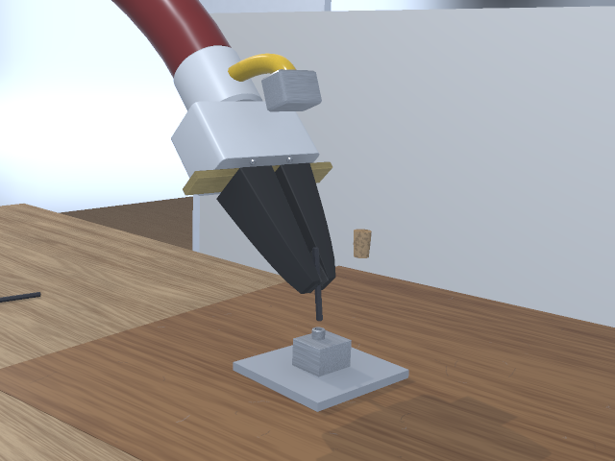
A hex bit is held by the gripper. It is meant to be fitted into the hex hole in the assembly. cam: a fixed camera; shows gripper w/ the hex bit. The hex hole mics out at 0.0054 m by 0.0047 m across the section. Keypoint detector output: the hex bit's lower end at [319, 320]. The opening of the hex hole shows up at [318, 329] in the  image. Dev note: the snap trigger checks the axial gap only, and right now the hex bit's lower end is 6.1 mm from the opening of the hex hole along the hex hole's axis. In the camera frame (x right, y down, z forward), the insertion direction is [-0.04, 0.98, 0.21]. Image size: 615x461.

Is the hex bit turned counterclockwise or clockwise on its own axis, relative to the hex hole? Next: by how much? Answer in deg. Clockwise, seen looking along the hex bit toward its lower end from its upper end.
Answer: Hard to tell from this view: somewhere between 26 deg clockwise and 43 deg counterclockwise. A closer look or another angle would help.

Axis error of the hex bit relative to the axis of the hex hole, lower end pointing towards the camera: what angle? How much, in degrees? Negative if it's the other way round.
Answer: 1

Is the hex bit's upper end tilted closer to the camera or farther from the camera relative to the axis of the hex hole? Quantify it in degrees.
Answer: 1 deg farther

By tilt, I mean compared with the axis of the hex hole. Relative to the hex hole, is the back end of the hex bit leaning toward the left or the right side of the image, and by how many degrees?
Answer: Toward the left side, 6 degrees

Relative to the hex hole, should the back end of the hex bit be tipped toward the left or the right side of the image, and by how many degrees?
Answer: Toward the right side, 6 degrees
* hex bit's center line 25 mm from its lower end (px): [317, 285]
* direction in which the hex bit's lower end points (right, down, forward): [0.06, 0.98, 0.19]
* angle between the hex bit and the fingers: 39 deg
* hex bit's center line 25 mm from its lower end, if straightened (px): [321, 285]
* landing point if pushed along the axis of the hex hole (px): [319, 328]
